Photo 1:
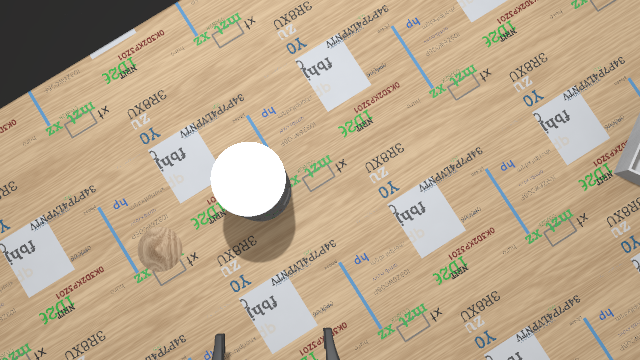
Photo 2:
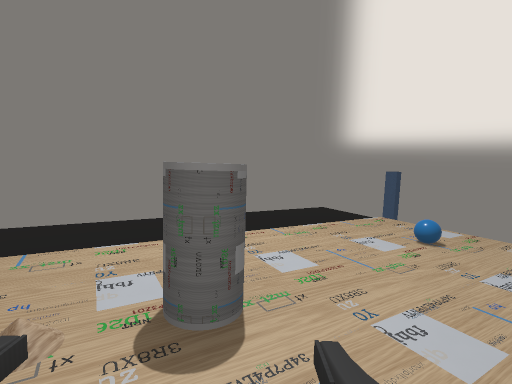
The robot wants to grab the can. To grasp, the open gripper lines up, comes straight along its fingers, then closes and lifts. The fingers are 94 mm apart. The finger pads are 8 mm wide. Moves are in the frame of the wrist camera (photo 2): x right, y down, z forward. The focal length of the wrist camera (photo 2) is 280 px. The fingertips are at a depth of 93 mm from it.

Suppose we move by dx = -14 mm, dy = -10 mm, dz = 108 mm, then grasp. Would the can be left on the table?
Yes
